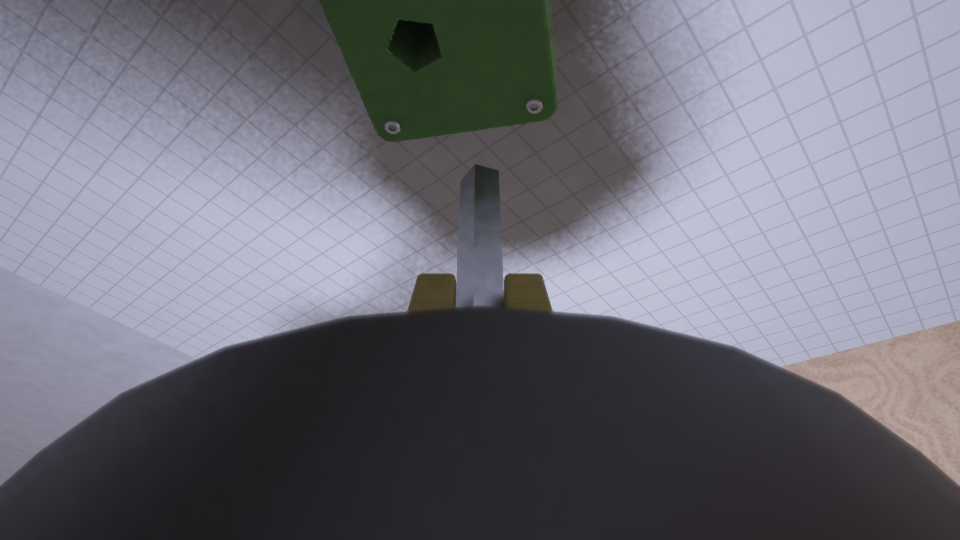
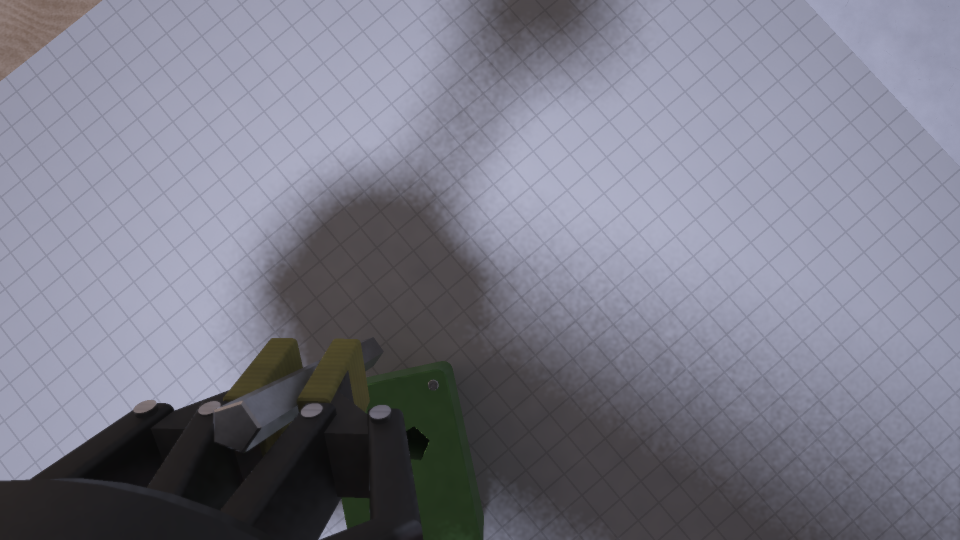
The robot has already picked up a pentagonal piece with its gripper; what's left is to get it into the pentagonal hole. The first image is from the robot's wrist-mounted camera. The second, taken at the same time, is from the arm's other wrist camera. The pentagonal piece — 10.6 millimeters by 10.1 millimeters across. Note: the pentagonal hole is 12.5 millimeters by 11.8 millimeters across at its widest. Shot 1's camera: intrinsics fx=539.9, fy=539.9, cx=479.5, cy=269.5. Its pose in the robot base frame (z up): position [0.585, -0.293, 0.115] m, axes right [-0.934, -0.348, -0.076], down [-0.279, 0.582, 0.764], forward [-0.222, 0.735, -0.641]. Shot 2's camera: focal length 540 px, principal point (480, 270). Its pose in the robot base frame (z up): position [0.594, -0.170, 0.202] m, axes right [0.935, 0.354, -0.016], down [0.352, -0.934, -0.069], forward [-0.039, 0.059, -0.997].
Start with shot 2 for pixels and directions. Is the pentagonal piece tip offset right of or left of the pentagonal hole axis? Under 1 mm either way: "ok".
left

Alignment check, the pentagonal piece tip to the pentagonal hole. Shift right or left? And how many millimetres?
15.4 mm right

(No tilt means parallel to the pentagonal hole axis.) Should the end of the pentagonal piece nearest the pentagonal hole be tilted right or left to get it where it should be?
left

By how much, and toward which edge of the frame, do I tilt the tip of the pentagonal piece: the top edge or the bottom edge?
5° toward the bottom edge

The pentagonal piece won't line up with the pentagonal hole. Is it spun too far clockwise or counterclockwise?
It's spun 12° too far clockwise.

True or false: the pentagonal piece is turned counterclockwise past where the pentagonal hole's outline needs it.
False

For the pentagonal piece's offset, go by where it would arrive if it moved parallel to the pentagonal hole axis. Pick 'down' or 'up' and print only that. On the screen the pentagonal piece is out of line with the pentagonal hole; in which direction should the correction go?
down
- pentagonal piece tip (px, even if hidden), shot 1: (481, 179)
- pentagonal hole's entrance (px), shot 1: (414, 45)
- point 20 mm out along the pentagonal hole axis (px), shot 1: (399, 94)
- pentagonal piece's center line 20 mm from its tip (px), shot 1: (481, 228)
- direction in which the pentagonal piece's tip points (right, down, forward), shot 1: [0.00, -0.71, 0.71]
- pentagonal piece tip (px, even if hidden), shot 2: (369, 351)
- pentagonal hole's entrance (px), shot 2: (412, 444)
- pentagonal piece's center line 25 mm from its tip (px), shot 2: (346, 364)
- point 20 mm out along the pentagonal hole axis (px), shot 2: (403, 459)
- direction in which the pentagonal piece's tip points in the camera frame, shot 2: [0.09, -0.02, 1.00]
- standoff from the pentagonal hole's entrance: 4.6 mm
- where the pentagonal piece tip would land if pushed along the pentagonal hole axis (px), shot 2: (372, 350)
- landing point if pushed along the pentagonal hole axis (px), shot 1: (482, 168)

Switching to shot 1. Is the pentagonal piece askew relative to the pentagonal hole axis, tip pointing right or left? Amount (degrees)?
3 deg left

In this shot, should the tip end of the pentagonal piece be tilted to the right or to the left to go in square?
It should be tilted to the right.
